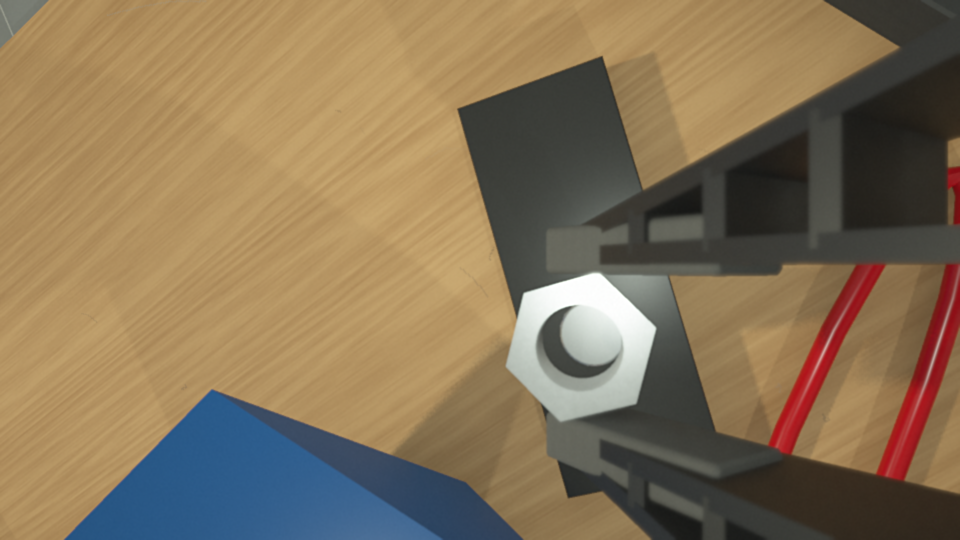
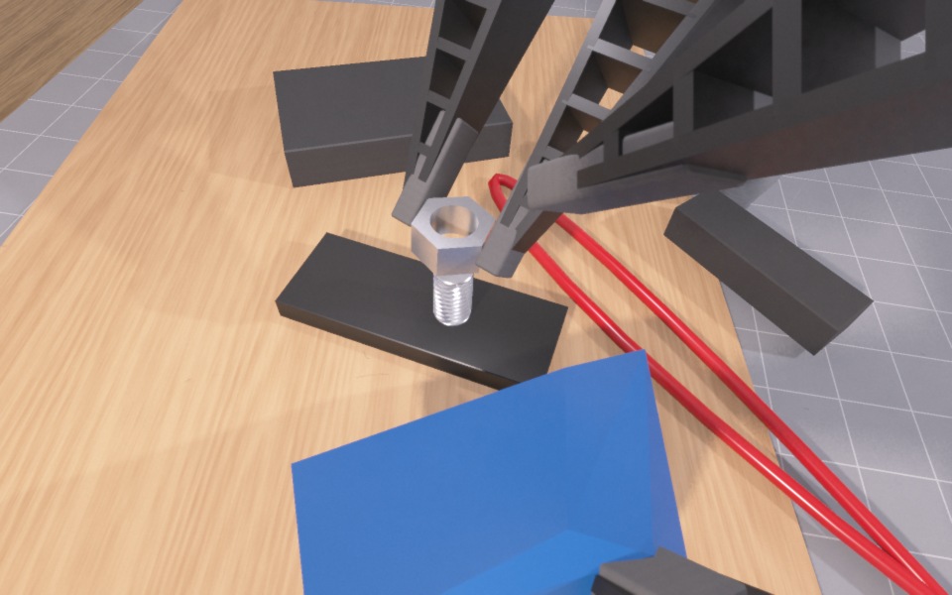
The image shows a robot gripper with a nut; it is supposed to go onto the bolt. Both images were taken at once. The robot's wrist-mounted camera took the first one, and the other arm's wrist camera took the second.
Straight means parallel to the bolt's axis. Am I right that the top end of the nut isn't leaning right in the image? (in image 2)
No
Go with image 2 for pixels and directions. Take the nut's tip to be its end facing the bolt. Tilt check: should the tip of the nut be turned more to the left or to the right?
right
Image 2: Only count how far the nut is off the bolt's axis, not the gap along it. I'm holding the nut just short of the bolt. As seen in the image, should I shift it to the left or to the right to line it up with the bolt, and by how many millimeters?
To the right, 0.7 mm
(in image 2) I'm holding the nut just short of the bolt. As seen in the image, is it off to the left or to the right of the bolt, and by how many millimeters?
To the left, 0.7 mm
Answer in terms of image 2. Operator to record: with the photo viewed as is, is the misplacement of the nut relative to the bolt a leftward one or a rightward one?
Leftward
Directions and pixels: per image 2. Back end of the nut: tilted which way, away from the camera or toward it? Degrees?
Away from the camera, 2°
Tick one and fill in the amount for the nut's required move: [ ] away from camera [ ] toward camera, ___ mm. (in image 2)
Away from camera, 1.1 mm
